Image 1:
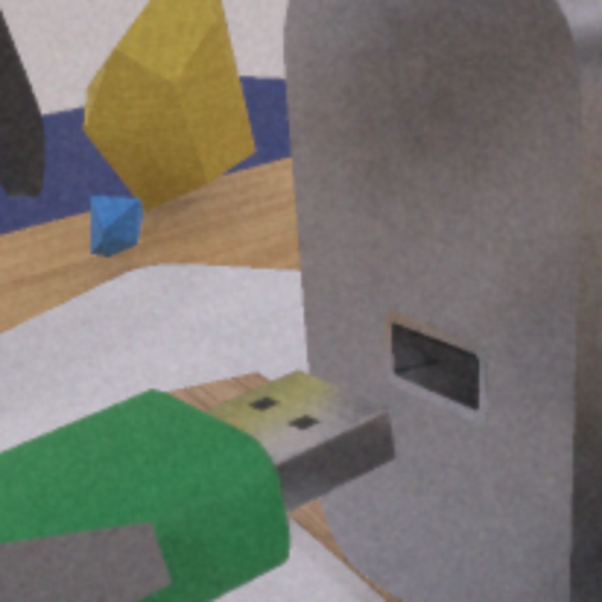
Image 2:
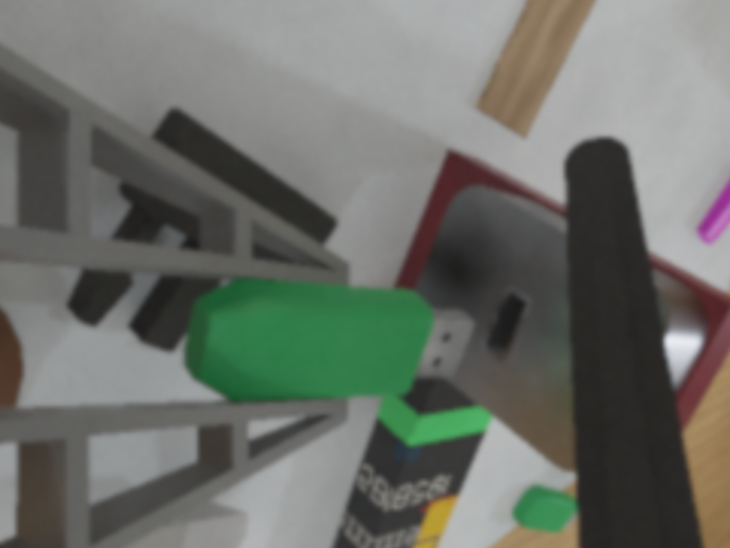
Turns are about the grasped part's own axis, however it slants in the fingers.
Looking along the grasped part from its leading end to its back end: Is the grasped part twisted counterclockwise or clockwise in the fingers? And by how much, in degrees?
Counterclockwise, 30°

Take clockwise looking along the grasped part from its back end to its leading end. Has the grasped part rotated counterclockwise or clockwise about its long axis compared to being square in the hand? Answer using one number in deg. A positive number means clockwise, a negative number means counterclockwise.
30

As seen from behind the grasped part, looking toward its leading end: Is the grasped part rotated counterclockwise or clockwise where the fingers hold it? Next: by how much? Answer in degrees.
Clockwise, 30°
